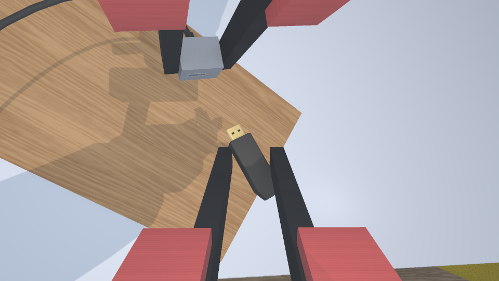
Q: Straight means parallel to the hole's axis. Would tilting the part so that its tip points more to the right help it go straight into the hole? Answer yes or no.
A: yes

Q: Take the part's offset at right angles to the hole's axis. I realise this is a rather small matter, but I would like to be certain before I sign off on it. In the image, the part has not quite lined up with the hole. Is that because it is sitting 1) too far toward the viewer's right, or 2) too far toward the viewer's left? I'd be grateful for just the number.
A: 1

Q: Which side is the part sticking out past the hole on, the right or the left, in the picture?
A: right

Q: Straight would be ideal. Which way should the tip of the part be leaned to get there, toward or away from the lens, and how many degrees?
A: Toward the lens, 11°

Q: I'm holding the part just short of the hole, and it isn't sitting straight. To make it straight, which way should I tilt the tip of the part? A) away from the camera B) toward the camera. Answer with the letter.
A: B
